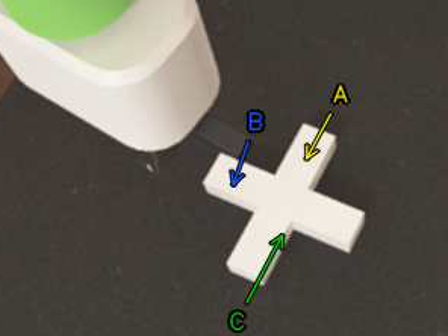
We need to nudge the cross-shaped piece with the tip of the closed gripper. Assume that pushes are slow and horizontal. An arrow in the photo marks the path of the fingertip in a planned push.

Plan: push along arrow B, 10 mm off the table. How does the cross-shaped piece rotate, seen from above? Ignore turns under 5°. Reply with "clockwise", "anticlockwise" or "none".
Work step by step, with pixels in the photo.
The push goes from [248, 141] to [233, 184].
In the photo, it goes mostly down.
The center of mass is at [284, 202].
The push's line passes left of the center of mass.
Pushing down, left of the center of mass, turns it counterclockwise.
Answer: anticlockwise
